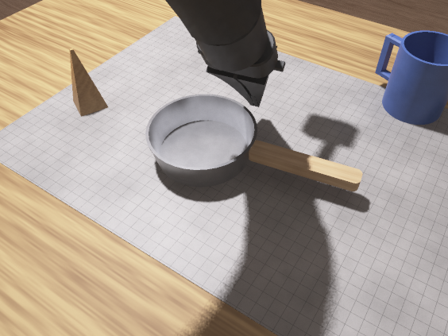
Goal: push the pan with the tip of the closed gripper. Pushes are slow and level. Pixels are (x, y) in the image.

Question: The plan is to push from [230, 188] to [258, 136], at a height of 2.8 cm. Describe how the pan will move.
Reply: It slides, and turns counterclockwise by about 25° (seen from above).
